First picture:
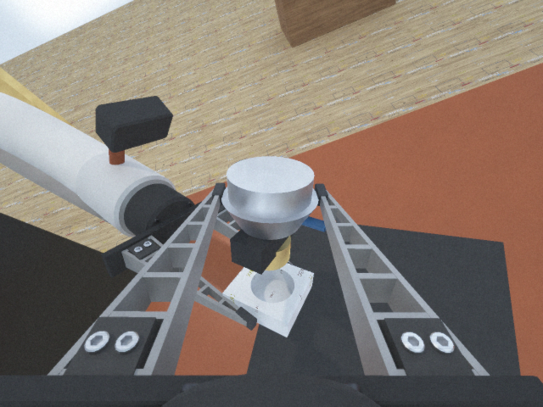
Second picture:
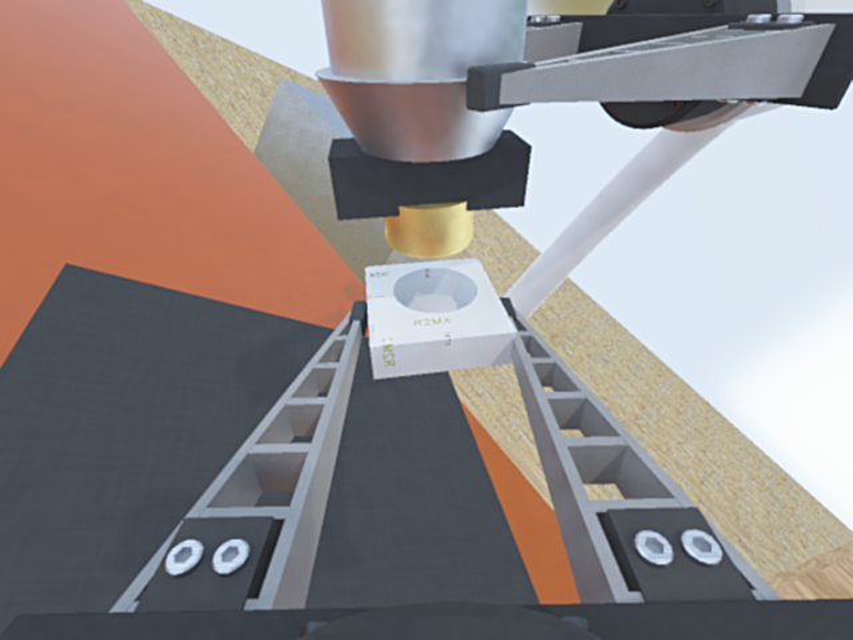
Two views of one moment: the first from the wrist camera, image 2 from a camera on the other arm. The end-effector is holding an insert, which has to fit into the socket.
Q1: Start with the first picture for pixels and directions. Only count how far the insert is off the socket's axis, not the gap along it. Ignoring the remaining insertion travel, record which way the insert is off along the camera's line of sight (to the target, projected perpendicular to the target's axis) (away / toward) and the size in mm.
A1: Away, 5 mm

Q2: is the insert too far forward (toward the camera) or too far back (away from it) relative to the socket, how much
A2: too far back, 5 mm

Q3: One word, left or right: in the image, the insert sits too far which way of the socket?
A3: left

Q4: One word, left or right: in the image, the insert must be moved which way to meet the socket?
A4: right

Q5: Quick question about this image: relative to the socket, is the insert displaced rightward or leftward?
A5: It's displaced leftward.
